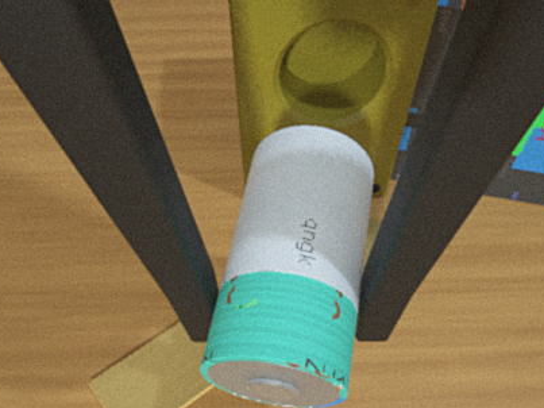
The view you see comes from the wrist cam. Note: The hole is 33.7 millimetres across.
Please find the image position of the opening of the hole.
(332, 79)
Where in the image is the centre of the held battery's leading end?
(312, 172)
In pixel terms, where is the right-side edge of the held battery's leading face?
(373, 173)
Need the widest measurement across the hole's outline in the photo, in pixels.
110 px
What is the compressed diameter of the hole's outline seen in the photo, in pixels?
95 px
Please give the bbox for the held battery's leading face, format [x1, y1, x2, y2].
[253, 124, 373, 211]
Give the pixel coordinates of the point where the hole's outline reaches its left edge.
(279, 88)
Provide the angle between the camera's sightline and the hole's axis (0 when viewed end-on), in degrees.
36°
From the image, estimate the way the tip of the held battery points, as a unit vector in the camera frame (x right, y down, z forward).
[0.17, -0.90, 0.40]
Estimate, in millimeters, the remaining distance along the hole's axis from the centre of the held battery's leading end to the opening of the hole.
40.7 mm
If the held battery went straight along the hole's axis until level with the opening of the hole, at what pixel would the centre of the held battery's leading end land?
(304, 75)
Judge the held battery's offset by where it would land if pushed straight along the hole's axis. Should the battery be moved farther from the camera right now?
Yes
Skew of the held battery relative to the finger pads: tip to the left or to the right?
right
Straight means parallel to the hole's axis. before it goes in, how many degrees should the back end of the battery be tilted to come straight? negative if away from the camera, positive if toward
+2°
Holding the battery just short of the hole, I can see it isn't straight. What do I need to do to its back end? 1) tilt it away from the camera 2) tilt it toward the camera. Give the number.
2
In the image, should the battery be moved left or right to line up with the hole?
Right
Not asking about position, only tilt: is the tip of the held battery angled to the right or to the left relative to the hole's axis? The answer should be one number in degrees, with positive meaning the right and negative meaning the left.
12
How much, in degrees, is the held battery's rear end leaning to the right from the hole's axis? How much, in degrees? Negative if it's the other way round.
-12
